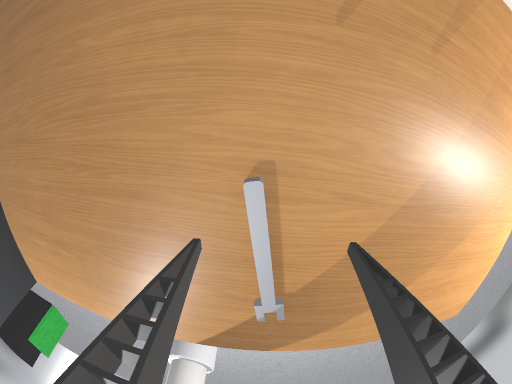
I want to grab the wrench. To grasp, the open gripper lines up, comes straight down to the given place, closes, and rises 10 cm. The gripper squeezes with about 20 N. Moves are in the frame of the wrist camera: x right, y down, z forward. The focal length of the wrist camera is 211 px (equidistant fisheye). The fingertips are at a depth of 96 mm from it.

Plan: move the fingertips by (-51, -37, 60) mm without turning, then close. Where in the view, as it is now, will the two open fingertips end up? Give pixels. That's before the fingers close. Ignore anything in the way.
(159, 176) and (248, 179)

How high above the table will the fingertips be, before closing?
3 mm

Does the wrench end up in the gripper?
No

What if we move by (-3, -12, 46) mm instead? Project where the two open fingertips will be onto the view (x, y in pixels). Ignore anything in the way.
(214, 210) and (318, 214)

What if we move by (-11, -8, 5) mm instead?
(183, 225) and (326, 231)
